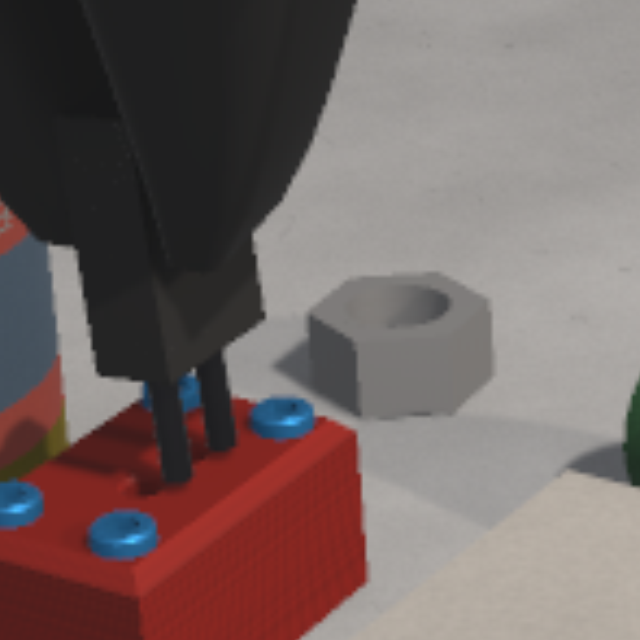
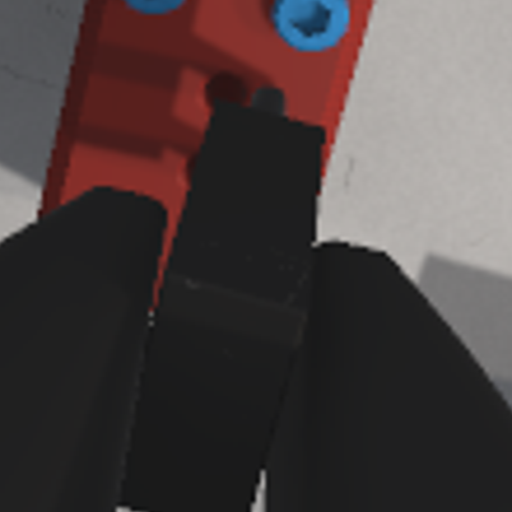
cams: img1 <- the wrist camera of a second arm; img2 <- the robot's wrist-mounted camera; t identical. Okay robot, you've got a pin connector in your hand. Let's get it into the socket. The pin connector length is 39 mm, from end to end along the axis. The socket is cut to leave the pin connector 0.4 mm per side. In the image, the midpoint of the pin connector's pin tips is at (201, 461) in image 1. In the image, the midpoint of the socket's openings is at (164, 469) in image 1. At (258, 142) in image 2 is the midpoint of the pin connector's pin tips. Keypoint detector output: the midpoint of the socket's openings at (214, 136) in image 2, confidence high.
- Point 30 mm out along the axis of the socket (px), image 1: (138, 193)
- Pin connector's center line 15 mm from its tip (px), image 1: (178, 322)
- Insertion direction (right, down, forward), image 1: [0.10, 0.95, 0.28]
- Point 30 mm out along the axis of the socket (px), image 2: (196, 324)
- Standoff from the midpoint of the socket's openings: 1 mm
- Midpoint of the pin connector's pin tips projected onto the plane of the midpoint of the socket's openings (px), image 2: (259, 135)
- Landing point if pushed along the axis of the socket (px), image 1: (202, 473)

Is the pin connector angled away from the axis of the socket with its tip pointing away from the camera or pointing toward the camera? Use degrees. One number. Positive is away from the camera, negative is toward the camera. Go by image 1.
-3

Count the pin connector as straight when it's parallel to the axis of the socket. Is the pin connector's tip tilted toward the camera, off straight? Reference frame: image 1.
Yes.

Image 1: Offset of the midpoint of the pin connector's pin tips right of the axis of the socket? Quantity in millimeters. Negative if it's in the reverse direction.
4

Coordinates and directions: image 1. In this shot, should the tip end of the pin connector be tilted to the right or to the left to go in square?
It should be tilted to the left.

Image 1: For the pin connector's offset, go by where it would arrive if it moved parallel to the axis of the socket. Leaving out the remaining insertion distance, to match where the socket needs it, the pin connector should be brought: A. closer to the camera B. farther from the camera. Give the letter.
B

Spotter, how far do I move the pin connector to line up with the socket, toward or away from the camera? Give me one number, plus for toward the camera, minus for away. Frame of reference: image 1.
-2 mm
